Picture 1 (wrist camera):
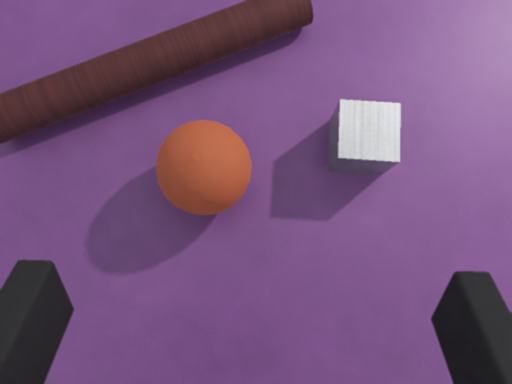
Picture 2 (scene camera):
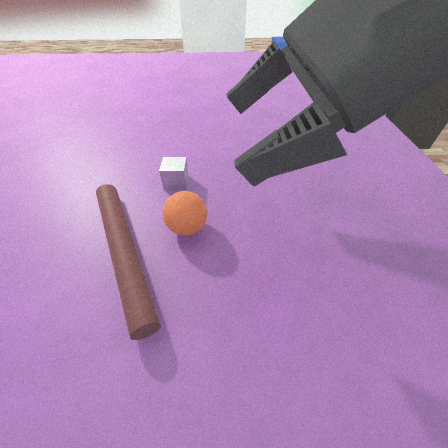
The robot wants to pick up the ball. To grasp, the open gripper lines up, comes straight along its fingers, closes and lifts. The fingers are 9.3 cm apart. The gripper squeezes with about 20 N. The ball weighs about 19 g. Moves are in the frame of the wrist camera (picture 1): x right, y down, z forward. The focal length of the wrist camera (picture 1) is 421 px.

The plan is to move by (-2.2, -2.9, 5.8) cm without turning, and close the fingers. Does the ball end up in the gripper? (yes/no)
no

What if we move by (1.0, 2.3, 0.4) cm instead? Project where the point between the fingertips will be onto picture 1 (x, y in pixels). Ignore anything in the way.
(293, 377)

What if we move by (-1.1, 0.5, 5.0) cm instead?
(223, 273)

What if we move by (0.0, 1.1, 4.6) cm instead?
(253, 291)

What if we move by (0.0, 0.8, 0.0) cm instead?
(253, 323)

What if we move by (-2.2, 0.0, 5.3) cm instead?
(196, 256)

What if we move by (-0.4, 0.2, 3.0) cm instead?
(242, 273)

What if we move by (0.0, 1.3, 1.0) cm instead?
(253, 330)
